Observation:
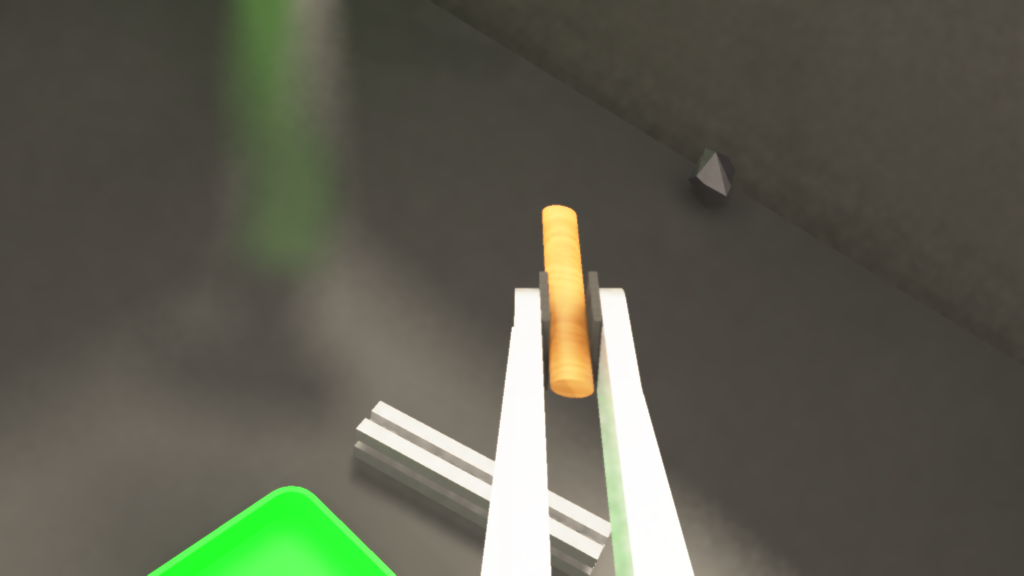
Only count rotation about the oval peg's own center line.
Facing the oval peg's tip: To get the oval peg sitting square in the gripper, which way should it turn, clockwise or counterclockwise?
clockwise

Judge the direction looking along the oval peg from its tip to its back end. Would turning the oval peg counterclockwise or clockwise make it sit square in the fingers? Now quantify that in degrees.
clockwise, 11°
